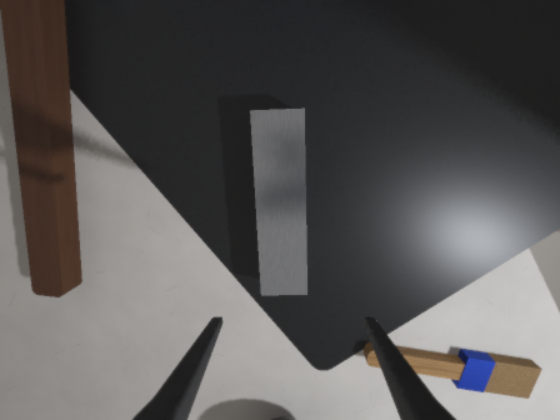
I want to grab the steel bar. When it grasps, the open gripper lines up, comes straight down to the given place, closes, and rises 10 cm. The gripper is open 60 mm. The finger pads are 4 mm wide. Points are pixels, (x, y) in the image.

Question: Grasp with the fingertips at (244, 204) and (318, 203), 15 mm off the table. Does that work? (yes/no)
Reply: yes
